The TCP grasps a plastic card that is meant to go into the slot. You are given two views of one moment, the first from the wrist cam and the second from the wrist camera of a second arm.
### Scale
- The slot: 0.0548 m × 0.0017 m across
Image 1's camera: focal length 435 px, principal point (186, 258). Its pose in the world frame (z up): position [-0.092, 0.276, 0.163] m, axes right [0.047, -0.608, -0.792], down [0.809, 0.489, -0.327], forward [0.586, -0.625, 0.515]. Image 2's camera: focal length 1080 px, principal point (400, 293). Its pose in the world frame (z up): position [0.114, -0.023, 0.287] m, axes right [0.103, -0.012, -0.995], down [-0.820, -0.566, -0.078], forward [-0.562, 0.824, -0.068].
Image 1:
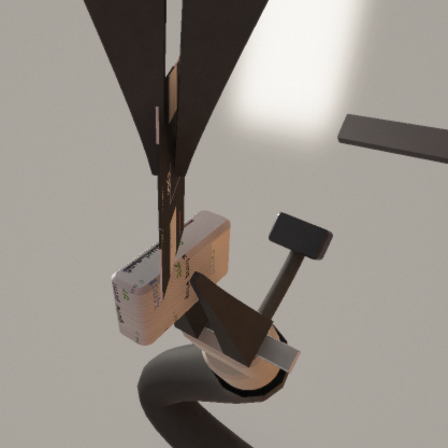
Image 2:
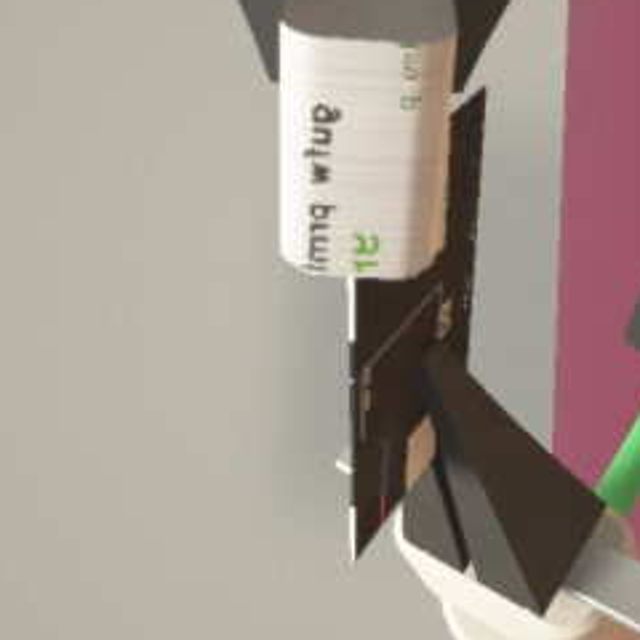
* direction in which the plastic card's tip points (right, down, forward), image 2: [0.02, -0.82, -0.57]
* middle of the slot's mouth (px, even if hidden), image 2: (325, 145)
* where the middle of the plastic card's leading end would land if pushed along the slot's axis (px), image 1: (173, 267)
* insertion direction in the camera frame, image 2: [0.07, -0.82, -0.56]
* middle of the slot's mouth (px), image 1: (160, 243)
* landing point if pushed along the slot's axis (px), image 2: (425, 122)
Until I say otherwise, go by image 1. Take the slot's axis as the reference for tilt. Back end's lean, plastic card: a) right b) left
a
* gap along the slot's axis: 3.2 mm
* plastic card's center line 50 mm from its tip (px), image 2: (416, 356)
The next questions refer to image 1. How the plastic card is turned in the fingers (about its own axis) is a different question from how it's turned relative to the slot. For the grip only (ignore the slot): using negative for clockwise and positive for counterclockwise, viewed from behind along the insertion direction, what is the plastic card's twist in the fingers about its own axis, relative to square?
-10°
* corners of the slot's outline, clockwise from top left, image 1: (122, 270), (191, 220), (193, 221), (125, 271)
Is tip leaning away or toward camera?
away
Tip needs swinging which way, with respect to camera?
Toward the camera.
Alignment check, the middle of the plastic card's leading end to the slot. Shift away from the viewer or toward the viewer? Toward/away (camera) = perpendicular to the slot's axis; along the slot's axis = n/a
away
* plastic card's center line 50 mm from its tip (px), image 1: (173, 163)
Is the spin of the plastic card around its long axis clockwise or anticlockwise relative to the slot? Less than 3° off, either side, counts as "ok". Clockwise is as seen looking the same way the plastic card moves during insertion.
anticlockwise
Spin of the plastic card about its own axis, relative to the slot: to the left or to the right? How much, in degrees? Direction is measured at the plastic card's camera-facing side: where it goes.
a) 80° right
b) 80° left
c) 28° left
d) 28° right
d
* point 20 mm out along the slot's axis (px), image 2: (323, 245)
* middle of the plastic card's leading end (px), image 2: (424, 138)
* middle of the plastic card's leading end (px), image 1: (173, 262)
